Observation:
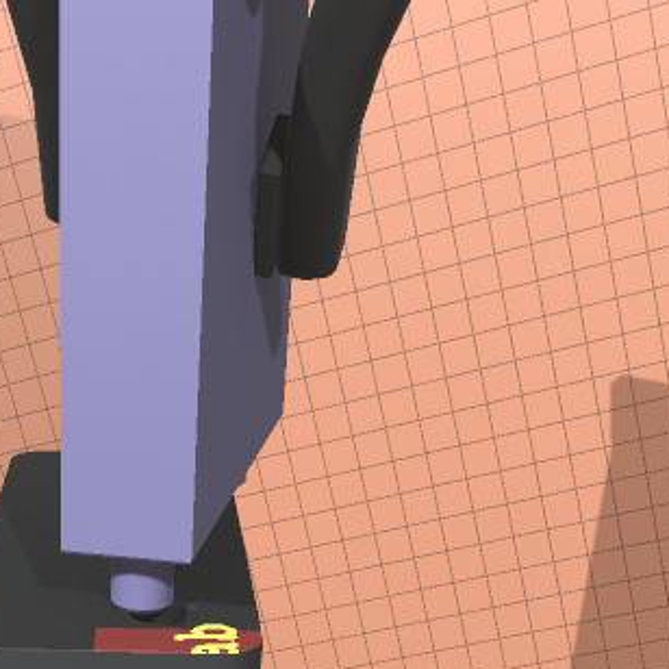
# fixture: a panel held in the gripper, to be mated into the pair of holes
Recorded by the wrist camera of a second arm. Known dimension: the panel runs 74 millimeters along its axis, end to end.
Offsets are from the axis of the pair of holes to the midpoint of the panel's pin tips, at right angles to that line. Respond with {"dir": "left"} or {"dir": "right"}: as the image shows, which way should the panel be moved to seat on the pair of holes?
{"dir": "left"}
